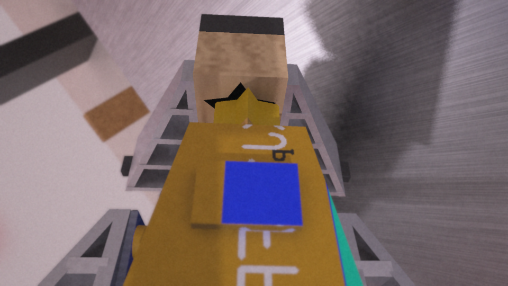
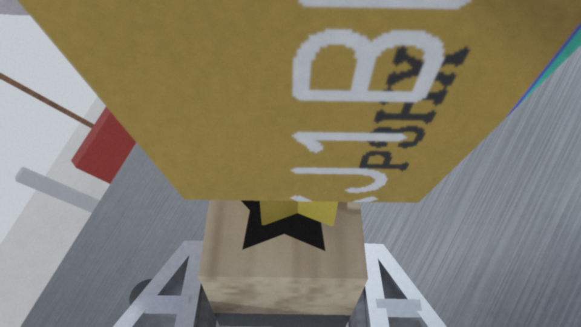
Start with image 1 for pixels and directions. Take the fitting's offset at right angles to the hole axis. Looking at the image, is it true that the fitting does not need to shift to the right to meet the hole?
Yes
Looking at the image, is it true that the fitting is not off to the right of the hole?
No
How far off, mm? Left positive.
-2.3 mm
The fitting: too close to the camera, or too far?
Too close
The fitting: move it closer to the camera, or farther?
Farther
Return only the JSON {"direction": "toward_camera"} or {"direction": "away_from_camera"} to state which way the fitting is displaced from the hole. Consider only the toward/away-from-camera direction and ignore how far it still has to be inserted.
{"direction": "toward_camera"}
